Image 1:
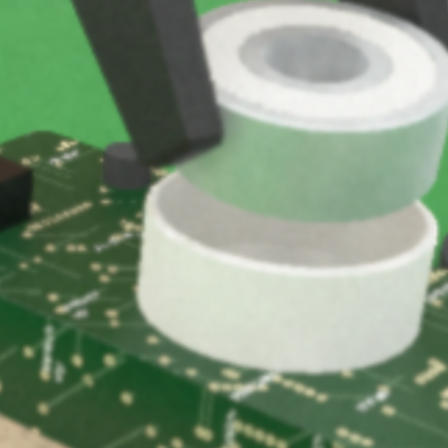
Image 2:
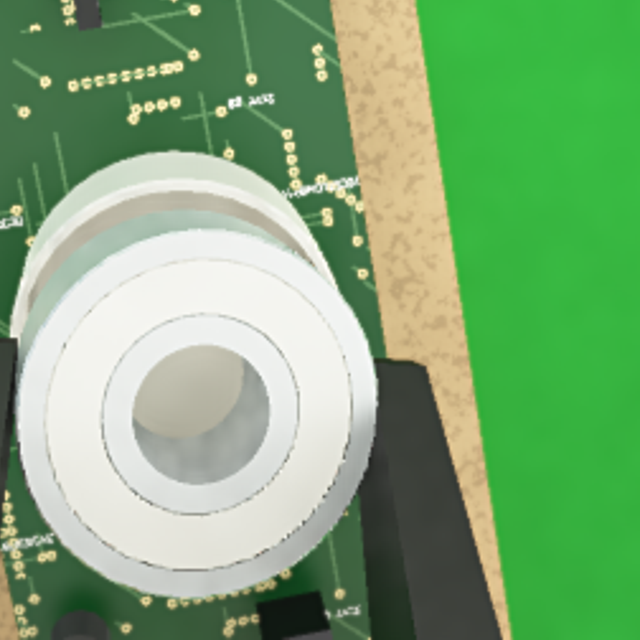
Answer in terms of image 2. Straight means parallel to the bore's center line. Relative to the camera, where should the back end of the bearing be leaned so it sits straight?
Away from the camera

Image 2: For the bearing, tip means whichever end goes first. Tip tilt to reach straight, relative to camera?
6° toward the camera.

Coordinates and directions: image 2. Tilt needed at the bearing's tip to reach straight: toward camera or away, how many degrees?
Toward, 6°

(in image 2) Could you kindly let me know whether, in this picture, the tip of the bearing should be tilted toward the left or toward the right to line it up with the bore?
The tip should be tilted toward the right.
